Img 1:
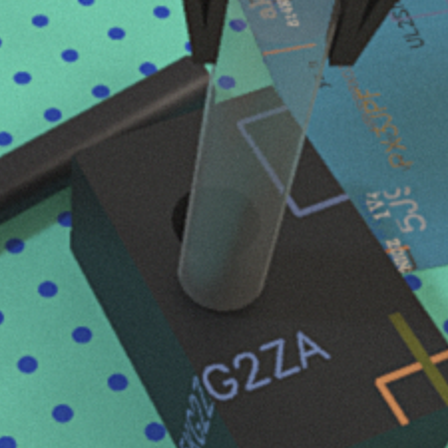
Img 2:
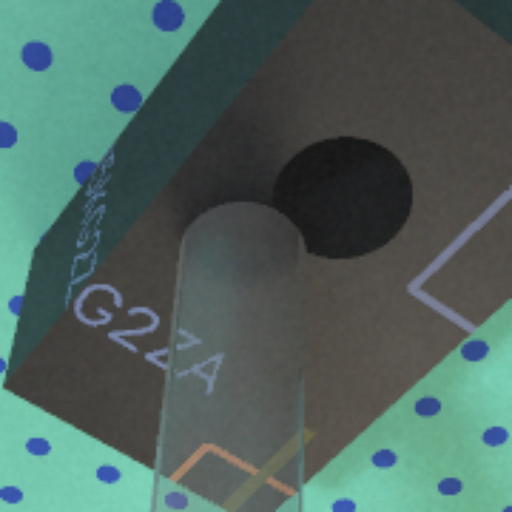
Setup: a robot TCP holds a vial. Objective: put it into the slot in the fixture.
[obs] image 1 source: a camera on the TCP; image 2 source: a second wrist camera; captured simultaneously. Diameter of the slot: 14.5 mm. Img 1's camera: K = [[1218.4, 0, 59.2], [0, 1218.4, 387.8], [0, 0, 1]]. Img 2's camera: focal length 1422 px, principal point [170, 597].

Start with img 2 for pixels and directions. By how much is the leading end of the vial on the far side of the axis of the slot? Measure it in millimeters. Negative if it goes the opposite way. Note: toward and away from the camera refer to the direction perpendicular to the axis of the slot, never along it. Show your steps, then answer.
Img 2: tip at [243, 251], slot at [342, 200]
Img 1: tip at [220, 277], slot at [216, 221]
Let g be the gap along the axis, d the offset away from img 2's camera, and s the offset to the right in img 2
s ≈ -10.2 mm
In img 2 it looks 4.7 mm out along the axis: 0.54 g + 0.84 d + 0.05 s = 4.7
In img 1 it looks -8.4 mm out along the axis: 0.6 g - 0.23 d + 0.76 s = -8.4
Solving: g = 1.0 mm, d = 5.5 mm
Final answer: 5.5
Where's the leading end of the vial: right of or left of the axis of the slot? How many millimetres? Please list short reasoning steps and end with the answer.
Tip at [243, 251], slot at [342, 200]
Gap along the axis ≈ 1.1 mm
Pushed straight in, it lands at [243, 245]
Its miss has a component of 97.5 px left
Scale that way ≈ 9.56 px/mm
Offset = 97.5 / 9.56 = 10.2 mm
Final answer: 10.2 mm left
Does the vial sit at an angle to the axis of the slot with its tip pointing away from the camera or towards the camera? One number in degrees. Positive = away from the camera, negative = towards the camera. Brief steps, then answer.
If it were straight, the vial would be seen about 35° from end-on
It's seen about 35° from end-on
Its rear end leans 35 - 35 = 0°
Final answer: 0
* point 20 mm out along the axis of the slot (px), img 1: [232, 140]
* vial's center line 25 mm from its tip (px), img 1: [242, 177]
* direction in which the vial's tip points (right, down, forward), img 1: [-0.01, 0.48, 0.88]
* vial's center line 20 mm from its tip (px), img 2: [235, 372]
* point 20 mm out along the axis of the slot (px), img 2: [344, 320]
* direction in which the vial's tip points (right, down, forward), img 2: [0.07, -0.75, 0.66]
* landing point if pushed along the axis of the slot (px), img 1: [219, 281]
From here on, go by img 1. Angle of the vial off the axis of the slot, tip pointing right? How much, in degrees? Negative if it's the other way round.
0
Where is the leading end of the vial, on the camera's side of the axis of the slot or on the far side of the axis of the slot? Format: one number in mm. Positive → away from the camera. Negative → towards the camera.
-11.3
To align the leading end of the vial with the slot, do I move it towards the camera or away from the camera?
away
